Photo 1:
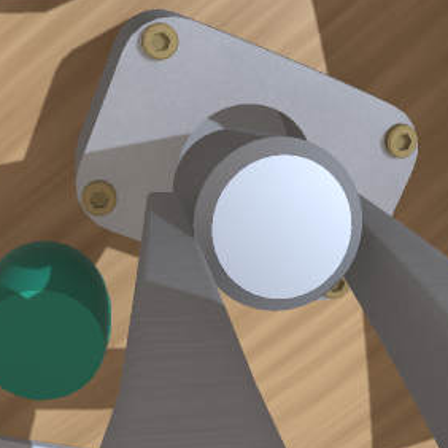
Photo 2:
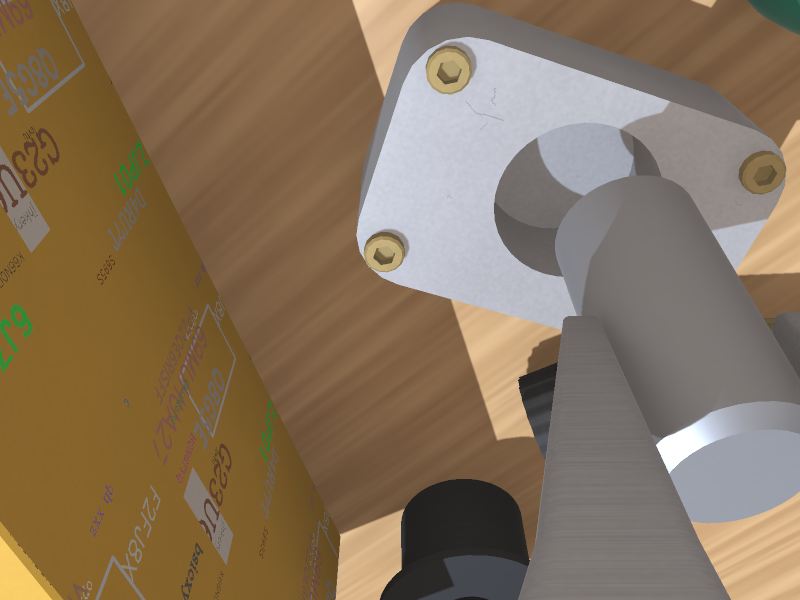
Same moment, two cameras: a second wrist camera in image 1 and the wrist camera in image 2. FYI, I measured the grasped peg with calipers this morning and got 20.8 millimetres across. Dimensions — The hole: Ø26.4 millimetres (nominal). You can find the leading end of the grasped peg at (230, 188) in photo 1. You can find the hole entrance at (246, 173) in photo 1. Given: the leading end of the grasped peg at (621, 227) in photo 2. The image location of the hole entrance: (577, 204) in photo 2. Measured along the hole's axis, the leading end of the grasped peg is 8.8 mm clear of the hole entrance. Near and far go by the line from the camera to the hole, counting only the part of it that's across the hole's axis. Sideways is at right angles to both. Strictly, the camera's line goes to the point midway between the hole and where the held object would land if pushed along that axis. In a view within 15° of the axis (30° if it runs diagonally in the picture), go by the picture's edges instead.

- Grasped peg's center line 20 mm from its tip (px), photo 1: (249, 202)
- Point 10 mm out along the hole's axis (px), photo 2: (591, 232)
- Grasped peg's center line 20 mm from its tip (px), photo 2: (665, 320)
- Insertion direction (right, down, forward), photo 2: [-0.01, -0.52, 0.85]
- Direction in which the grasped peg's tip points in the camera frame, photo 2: [-0.08, -0.67, 0.74]
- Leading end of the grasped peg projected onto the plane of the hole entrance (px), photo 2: (608, 202)
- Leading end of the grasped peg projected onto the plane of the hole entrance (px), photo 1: (221, 174)
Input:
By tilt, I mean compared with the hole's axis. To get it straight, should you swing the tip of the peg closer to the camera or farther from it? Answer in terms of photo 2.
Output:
farther
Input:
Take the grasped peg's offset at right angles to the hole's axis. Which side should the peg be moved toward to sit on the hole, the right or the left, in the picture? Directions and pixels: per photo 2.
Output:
left
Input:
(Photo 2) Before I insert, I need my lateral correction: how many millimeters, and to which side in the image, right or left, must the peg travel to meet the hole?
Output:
4 mm, left
